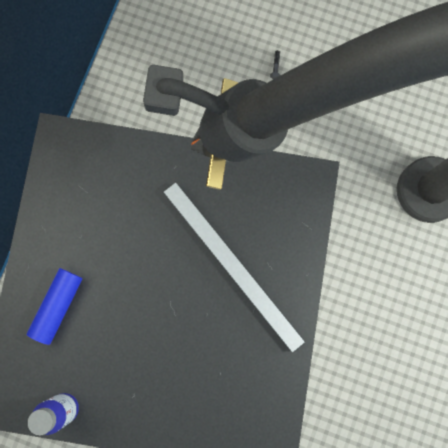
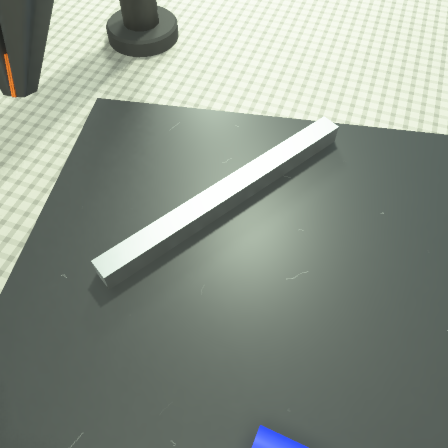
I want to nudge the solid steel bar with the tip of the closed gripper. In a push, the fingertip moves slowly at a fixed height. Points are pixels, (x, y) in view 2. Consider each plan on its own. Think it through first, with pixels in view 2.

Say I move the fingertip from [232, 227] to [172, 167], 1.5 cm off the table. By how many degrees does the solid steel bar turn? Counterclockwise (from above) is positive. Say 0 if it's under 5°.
Center of mass: [228, 193]
Looking along the push, its line passes 2.4 cm left of the center of mass.
Pushing on the left turns it clockwise.
Answer: -32

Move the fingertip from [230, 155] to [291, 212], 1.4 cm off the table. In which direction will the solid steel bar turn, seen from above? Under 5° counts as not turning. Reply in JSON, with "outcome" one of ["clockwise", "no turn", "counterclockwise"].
Center of mass: [228, 193]
Looking along the push, its line passes 2.8 cm left of the center of mass.
Pushing on the left turns it clockwise.
Answer: {"outcome": "clockwise"}

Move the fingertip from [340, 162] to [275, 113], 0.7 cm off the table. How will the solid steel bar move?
Center of mass: [228, 193]
Looking along the push, its line passes 11.1 cm right of the center of mass.
Pushing on the right turns it counterclockwise.
Answer: It slides, and turns counterclockwise by about 25° (seen from above).

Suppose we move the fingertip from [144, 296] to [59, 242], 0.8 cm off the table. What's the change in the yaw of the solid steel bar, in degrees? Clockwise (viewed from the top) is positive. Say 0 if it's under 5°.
Center of mass: [228, 193]
Looking along the push, its line passes 12.4 cm left of the center of mass.
Pushing on the left turns it clockwise.
Answer: 21

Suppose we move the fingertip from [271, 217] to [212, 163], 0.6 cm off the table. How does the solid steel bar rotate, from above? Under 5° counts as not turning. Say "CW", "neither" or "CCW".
Center of mass: [228, 193]
Looking along the push, its line passes 1.3 cm right of the center of mass.
Pushing on the right turns it counterclockwise.
Answer: CCW
